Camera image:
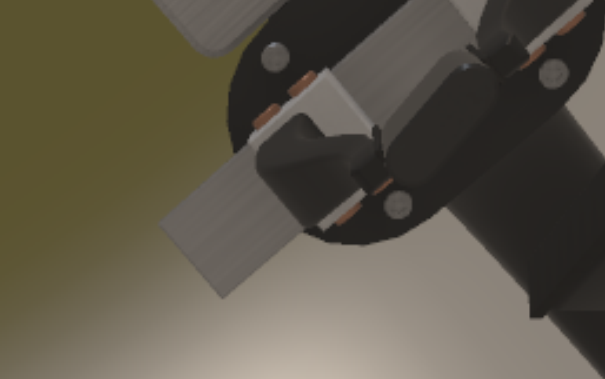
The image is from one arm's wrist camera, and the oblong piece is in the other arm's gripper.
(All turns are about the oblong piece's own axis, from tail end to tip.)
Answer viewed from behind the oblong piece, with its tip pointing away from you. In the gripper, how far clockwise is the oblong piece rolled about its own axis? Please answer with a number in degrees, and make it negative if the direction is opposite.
9
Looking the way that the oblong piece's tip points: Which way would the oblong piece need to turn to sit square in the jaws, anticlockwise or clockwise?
Anticlockwise
